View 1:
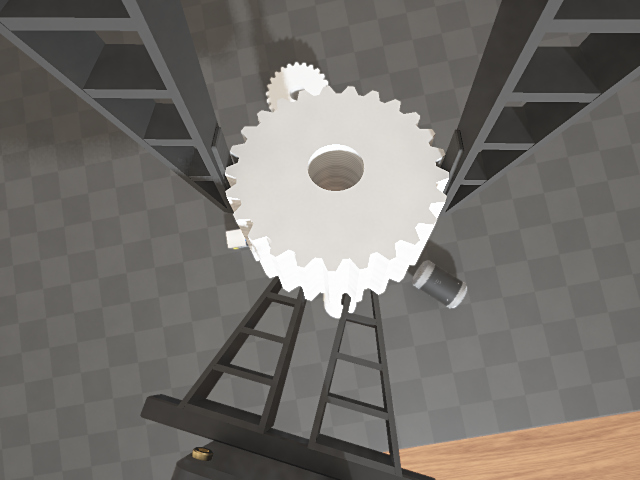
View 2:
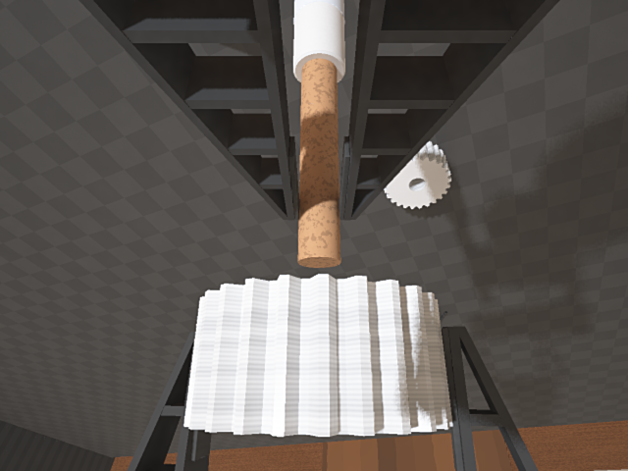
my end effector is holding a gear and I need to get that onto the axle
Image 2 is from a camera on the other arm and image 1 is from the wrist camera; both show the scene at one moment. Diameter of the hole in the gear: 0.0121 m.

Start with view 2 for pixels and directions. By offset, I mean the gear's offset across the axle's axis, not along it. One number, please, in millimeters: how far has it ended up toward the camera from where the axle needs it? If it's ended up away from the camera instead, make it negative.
+13 mm
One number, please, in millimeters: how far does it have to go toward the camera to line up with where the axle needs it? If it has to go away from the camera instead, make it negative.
-13 mm
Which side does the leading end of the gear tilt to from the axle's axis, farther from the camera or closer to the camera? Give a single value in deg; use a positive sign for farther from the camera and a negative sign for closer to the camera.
4
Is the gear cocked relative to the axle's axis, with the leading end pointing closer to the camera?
No
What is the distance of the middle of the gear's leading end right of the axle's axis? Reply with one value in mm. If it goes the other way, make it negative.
0
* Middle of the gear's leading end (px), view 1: (336, 215)
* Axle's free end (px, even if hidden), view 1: (345, 204)
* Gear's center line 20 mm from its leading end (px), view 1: (335, 171)
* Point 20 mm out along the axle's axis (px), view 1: (347, 161)
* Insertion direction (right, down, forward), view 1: [0.01, 0.49, 0.87]
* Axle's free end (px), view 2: (319, 262)
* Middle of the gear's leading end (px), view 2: (318, 307)
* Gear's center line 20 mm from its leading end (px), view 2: (318, 413)
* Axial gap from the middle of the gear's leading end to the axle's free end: 13 mm
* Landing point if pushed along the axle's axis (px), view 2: (318, 247)
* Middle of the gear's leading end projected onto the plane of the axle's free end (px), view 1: (335, 239)
